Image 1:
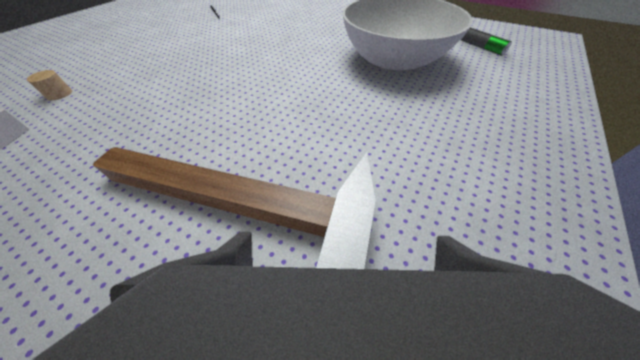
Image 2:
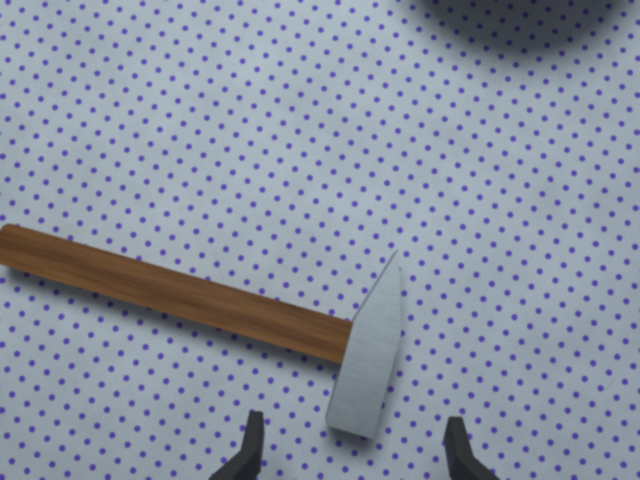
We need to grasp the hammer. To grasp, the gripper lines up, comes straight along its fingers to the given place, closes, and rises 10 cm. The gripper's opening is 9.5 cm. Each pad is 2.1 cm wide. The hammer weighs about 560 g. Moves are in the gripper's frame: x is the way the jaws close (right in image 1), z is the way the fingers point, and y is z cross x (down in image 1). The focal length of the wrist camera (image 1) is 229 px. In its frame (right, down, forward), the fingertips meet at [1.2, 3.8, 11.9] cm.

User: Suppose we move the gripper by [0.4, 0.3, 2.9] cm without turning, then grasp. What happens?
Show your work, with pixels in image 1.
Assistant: Open fingertips: [273, 235] and [419, 238]
Their height above the table: 2.7 cm
Way in: clear.
The fingers overlap it by 1.2 cm from their tips.
Width at the pads: 3.1 cm
Once gripped, the pads press on it about 20° from head-on.
Weight: about 560 g
Center of mass: [331, 220]
That's more twist than the pads can resist.
Answer: It swings in the fingers, since they grip too far from its center of mass.

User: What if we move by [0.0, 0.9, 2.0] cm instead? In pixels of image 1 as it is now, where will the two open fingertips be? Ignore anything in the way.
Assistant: [263, 250] and [418, 254]

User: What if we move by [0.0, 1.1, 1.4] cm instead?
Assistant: [260, 257] and [422, 261]

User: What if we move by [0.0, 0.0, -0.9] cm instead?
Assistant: [246, 258] and [443, 263]

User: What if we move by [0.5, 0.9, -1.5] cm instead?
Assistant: [252, 284] and [460, 290]

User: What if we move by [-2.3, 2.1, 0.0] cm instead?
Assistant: [212, 286] and [389, 291]

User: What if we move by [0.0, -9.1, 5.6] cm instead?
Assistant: [274, 96] and [407, 96]

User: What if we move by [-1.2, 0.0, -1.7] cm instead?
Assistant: [214, 267] and [426, 272]

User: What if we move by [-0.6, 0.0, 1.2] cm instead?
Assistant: [247, 242] and [414, 245]
